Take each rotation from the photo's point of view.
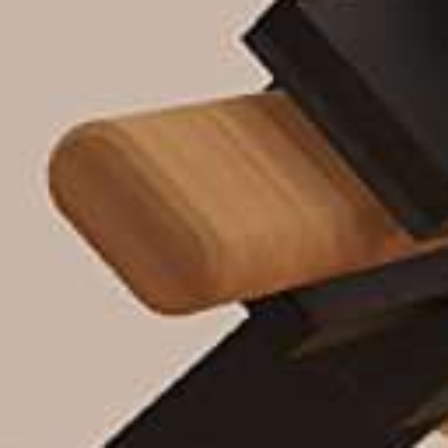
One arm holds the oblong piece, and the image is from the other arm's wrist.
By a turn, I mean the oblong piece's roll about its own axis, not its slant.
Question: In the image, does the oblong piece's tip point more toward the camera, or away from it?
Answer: toward
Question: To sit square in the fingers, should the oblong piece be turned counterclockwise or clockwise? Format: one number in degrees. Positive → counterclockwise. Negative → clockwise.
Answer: -3
